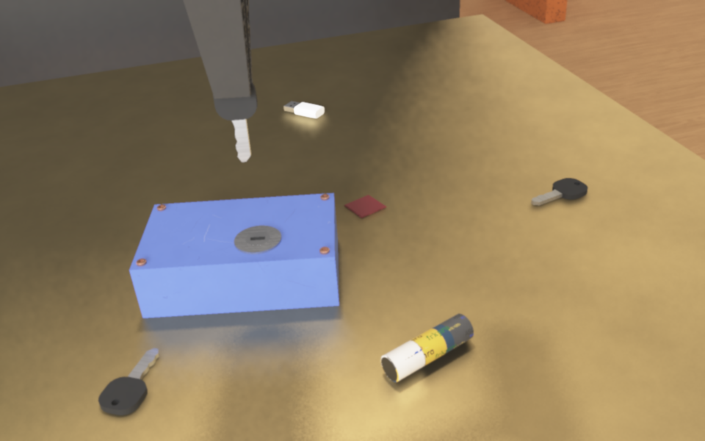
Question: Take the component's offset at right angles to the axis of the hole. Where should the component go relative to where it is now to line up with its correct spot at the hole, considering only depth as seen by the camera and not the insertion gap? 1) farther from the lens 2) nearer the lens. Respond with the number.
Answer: 1
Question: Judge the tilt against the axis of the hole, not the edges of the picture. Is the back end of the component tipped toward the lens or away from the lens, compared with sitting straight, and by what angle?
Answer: Away from the lens, 9.9°
